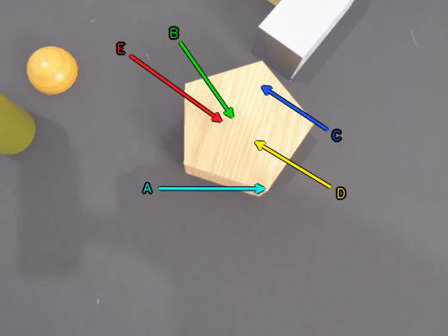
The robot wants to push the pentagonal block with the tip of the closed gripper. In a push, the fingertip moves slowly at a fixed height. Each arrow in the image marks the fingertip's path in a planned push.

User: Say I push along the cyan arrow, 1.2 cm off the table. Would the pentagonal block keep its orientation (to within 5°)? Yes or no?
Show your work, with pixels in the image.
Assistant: The push goes from (159, 188) to (263, 188).
In the image, it goes mostly right.
The center of mass is at (239, 130).
The push's line passes below the center of mass.
Pushing right, below the center of mass, turns it counterclockwise.
Answer: No
